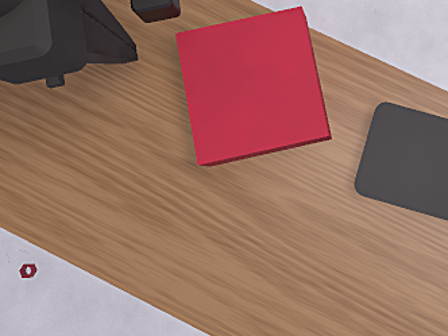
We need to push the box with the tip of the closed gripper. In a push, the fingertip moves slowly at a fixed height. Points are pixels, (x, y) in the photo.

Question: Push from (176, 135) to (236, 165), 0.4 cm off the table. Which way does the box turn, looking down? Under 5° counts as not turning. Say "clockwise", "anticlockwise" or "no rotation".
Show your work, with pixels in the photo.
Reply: In the photo, it goes mostly right.
The center of mass is at (255, 87).
The push's line passes below the center of mass.
Pushing right, below the center of mass, turns it counterclockwise.
Answer: anticlockwise
